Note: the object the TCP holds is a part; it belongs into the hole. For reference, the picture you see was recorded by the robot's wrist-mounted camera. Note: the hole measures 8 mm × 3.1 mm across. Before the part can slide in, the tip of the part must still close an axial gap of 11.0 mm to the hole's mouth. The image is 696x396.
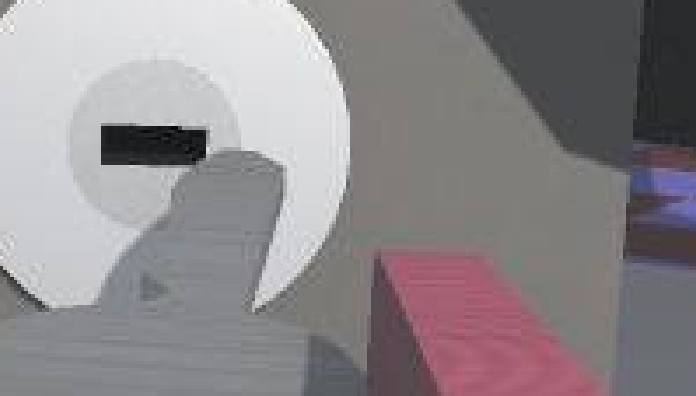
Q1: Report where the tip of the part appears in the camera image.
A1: (239, 164)
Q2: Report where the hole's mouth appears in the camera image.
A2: (154, 145)
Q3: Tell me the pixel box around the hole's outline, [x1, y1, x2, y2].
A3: [101, 123, 207, 167]
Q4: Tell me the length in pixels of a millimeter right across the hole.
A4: 13.1
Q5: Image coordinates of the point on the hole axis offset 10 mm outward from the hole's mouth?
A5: (153, 166)
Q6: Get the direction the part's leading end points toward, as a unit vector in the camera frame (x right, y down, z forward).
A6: [0.11, -0.41, 0.90]
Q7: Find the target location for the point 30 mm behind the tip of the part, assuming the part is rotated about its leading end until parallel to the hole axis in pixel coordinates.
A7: (253, 244)
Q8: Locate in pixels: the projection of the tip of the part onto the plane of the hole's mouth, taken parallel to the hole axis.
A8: (234, 141)
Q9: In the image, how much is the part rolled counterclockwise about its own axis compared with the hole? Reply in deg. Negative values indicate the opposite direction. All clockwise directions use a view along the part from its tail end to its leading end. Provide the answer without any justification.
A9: 0
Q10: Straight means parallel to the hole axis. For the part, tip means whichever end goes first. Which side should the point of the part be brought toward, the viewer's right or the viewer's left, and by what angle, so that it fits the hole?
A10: The viewer's left, 8°
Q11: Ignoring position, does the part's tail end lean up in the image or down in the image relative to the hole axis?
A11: Down
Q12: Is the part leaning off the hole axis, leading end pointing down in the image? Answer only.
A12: No
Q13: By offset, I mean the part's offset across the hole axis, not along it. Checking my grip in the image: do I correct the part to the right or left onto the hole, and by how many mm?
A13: Left, 6.1 mm
